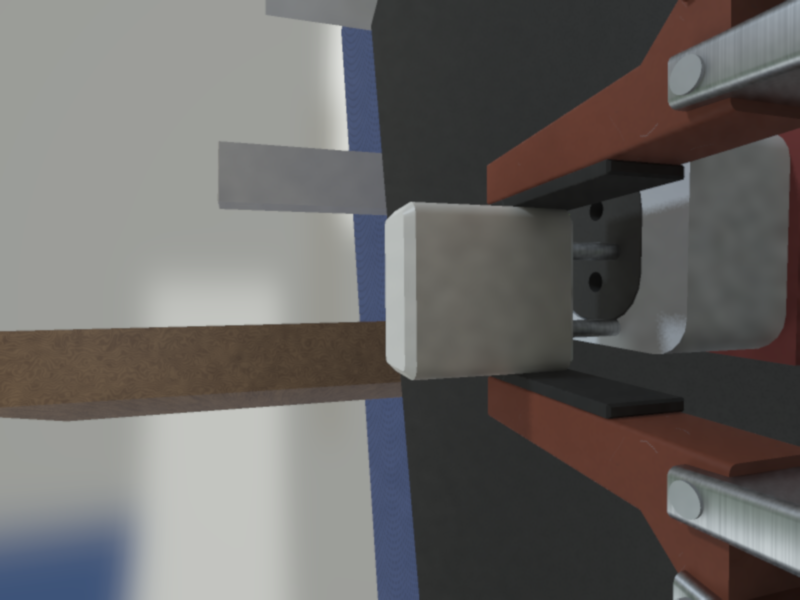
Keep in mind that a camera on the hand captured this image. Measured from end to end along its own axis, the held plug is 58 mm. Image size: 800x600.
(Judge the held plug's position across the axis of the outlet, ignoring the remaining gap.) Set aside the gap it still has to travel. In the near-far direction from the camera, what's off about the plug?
It's too near the camera.
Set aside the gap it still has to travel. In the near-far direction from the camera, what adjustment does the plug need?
Move it farther from the camera.
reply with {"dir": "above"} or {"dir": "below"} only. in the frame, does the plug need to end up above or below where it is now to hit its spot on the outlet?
{"dir": "above"}
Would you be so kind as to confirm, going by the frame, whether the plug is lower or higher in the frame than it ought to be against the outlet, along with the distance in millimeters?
Lower, 11.2 mm
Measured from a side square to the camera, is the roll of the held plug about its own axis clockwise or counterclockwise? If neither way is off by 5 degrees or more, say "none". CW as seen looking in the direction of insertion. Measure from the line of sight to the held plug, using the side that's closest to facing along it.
none
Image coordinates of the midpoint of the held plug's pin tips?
(615, 289)
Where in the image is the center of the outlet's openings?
(595, 246)
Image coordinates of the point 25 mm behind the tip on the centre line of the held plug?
(527, 290)
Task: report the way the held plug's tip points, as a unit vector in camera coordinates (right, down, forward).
[0.96, -0.01, 0.28]
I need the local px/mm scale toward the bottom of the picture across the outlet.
3.8
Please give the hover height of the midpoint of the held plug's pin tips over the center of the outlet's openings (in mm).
0.2
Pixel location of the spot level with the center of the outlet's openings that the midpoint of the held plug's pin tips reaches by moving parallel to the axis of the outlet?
(616, 289)
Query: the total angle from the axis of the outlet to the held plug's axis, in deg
0.0
